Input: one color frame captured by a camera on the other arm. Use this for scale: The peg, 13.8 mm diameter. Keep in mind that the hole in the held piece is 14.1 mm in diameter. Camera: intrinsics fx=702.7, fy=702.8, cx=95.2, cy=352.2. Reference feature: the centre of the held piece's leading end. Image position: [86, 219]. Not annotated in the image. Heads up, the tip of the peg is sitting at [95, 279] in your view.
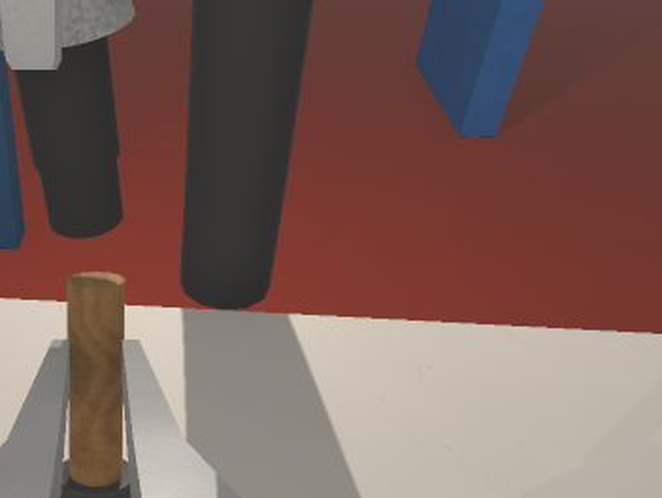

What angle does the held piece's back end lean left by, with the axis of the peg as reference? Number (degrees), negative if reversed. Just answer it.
+8

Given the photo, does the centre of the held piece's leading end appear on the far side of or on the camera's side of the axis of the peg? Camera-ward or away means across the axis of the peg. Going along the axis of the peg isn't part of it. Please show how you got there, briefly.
Leading end at [86, 219], peg at [95, 279]
Gap along the axis ≈ 12.2 mm
Pushed straight on, it lands at [86, 267]
Its miss has a component of 11.6 px away from the camera
Scale that way ≈ 1.07 px/mm
Offset = 11.6 / 1.07 = 10.8 mm
Answer: far side

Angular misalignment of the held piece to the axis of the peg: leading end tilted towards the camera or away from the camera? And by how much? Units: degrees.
away, 20 degrees

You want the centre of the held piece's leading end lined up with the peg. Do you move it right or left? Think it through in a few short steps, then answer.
Leading end at [86, 219], peg at [95, 279]
Gap along the axis ≈ 12.2 mm
Pushed straight on, it lands at [86, 267]
Its miss has a component of 9.0 px left
Scale that way ≈ 4.12 px/mm
Offset = 9.0 / 4.12 = 2.2 mm
Answer: right

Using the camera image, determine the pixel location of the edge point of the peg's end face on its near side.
[95, 287]

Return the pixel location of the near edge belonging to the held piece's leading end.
[88, 238]

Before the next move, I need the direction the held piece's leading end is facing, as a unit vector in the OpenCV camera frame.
[0.13, 0.75, 0.65]

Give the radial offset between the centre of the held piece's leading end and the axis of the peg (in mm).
11.1 mm
